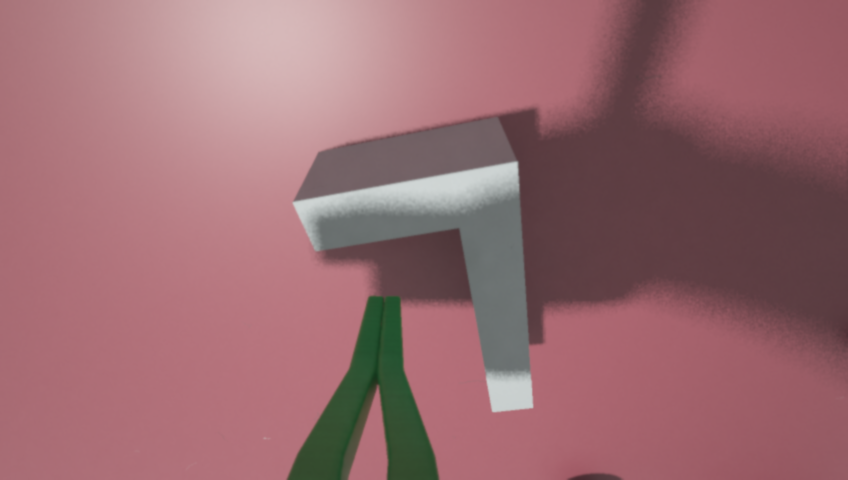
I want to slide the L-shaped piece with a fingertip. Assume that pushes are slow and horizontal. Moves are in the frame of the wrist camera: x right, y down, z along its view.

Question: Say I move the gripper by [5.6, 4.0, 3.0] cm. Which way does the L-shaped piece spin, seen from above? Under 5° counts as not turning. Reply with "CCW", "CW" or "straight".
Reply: CCW

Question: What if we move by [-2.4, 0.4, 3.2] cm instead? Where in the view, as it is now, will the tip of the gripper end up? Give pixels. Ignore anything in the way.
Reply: [331, 304]

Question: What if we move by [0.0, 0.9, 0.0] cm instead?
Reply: [384, 335]
